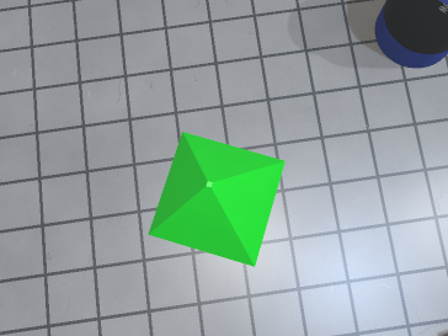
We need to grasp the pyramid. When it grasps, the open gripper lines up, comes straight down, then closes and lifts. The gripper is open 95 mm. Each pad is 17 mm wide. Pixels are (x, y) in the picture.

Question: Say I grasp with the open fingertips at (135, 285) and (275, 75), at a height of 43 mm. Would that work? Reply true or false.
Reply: false
